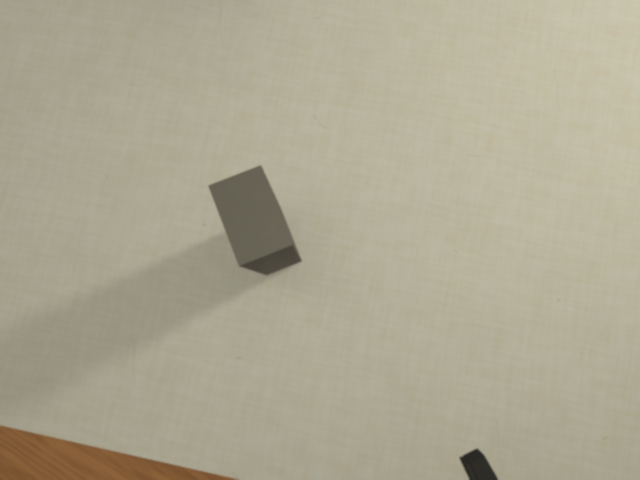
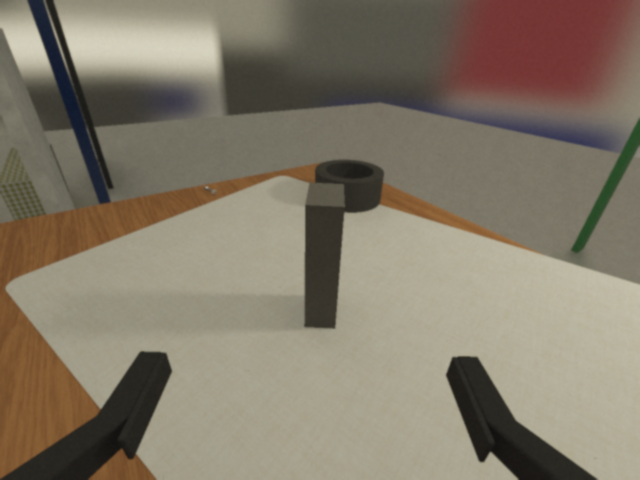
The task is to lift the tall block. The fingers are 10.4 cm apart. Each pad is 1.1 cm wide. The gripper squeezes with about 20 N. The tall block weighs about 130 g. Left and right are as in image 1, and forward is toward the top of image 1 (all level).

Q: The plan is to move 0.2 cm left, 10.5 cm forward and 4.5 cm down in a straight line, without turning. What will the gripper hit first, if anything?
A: Nothing
